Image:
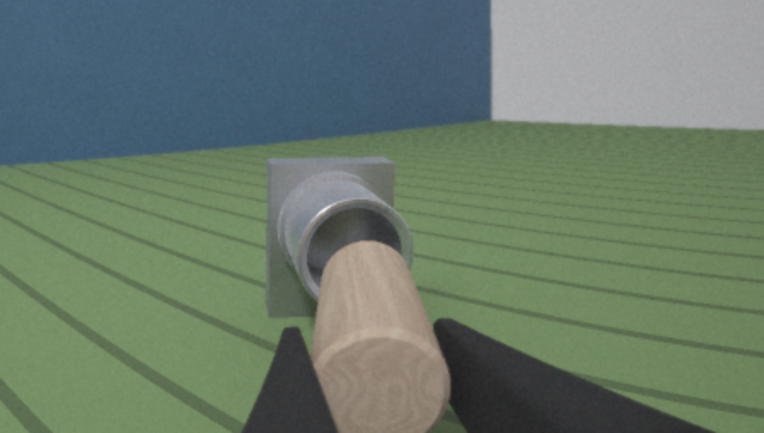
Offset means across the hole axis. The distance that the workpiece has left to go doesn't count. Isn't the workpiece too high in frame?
No

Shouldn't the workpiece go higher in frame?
Yes

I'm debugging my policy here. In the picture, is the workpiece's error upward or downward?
Downward

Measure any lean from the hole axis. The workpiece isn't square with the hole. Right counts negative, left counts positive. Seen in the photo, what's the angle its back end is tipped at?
10.9°

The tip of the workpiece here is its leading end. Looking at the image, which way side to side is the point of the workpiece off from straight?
Right

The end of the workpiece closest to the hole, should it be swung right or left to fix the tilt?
It should be swung left.

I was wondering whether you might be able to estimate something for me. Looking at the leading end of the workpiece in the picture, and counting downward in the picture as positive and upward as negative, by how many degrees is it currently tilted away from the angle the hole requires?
+2.7°

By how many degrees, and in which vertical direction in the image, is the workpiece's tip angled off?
2.7° down

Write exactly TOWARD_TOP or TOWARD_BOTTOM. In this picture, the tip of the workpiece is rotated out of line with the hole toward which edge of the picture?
TOWARD_BOTTOM
